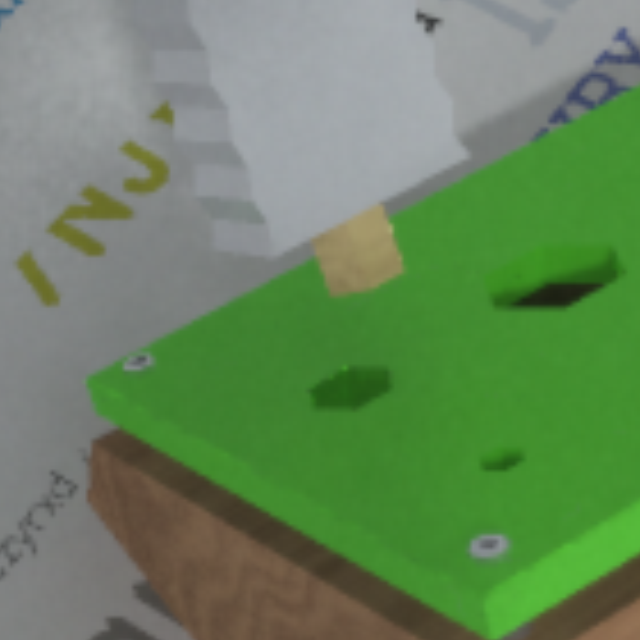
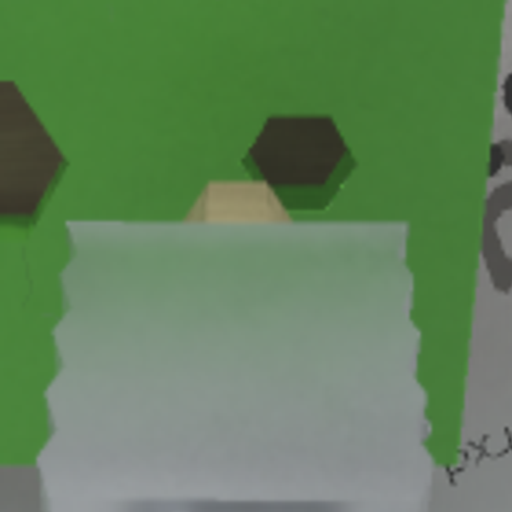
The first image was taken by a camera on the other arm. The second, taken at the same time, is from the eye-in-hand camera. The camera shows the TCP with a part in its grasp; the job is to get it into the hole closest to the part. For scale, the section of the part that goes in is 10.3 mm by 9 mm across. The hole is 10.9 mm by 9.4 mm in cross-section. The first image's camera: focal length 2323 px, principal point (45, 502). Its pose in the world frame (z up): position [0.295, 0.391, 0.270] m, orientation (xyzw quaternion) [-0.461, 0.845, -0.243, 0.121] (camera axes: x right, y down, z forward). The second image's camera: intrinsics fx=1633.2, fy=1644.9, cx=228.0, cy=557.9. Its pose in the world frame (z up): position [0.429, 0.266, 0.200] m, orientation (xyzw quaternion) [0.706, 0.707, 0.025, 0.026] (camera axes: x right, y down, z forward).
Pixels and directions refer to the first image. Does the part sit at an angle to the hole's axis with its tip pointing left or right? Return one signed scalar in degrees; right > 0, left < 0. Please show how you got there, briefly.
Tip at (366, 278)
30 mm back along its center line: (284, 36)
If it were straight, that would be at (306, 40)
The difference has a component of 20.7 px left
At about 9.06 px/mm, that's 20.7 / 9.06 = 2.3 mm
Its back end leans asin(2.3 / 30) = 4° that way, so its tip points right
Answer: 4
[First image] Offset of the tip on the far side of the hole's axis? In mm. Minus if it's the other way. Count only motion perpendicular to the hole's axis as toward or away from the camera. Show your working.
The first image: tip at (366, 278), hole at (350, 387)
The second image: tip at (237, 223), hole at (298, 164)
Let g be the gap along the axis, d the offset away from the first image's camera, and s the offset to the right in the first image
s ≈ 4.9 mm
In the first image it looks 11.9 mm out along the axis: 0.89 g + 0.46 d = 11.9
In the second image it looks -5.8 mm across the axis (right is positive): -0.57 d - 0.82 s = -5.8
Solving: g = 11.8 mm, d = 3.1 mm
Answer: 3.1
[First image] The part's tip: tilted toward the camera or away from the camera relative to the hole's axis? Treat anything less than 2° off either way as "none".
toward
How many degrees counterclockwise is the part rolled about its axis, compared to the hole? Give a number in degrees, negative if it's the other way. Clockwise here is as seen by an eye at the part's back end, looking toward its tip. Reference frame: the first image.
0
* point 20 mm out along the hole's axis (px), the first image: (311, 237)
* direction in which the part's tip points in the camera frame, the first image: [0.35, 0.88, 0.32]
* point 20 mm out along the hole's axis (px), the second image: (306, 264)
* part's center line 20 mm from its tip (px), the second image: (236, 373)
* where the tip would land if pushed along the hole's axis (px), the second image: (237, 166)
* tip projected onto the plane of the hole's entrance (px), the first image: (388, 365)
